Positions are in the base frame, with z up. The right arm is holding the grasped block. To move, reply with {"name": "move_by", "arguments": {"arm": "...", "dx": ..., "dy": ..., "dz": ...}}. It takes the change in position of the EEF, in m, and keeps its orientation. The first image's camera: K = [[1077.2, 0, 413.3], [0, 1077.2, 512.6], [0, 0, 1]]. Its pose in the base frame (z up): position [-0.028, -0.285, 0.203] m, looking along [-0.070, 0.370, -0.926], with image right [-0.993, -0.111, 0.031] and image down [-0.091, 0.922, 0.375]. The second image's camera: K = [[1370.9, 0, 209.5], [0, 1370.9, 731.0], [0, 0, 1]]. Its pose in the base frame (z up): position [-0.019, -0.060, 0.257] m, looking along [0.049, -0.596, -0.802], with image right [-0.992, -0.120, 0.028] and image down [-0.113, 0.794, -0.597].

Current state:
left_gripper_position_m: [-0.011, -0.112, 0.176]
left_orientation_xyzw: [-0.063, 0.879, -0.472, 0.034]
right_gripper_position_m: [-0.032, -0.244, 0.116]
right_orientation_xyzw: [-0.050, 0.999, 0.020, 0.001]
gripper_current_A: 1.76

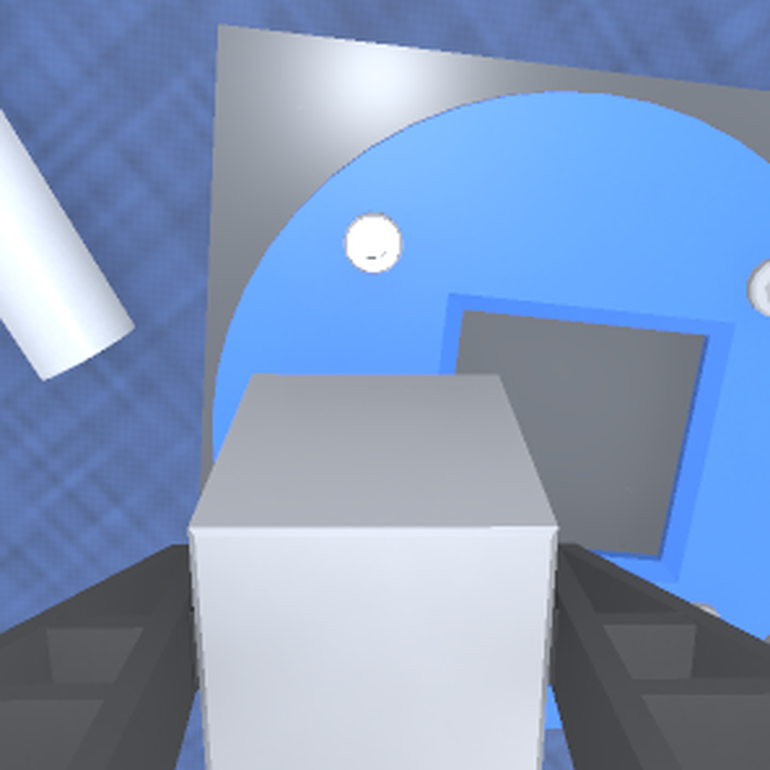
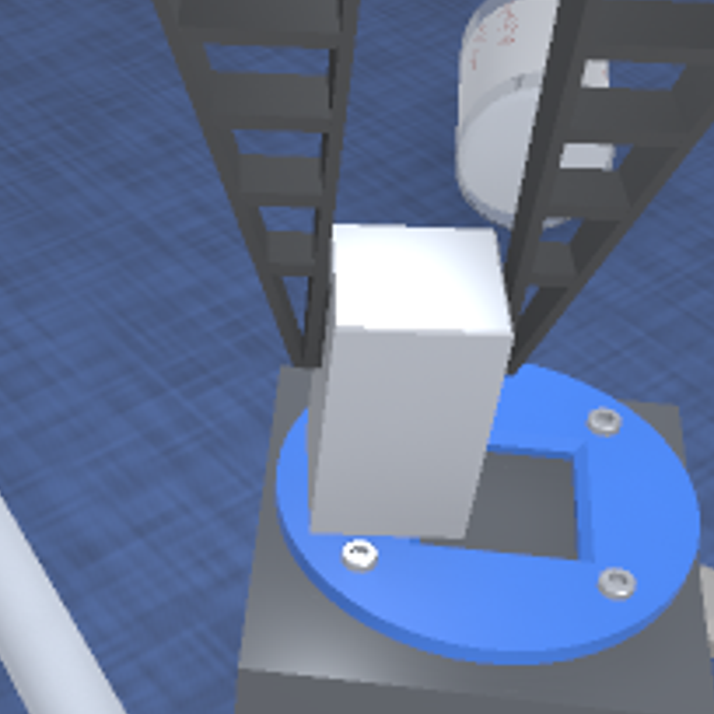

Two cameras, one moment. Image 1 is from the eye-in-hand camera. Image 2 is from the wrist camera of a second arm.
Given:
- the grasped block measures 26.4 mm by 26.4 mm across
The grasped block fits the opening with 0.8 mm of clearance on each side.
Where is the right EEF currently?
[-0.032, -0.244, 0.116]
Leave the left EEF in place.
{"name": "move_by", "arguments": {"arm": "left", "dx": 0.000, "dy": 0.000, "dz": 0.000}}
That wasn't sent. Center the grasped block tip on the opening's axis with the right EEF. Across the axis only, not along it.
{"name": "move_by", "arguments": {"arm": "right", "dx": -0.022, "dy": -0.006, "dz": 0.000}}
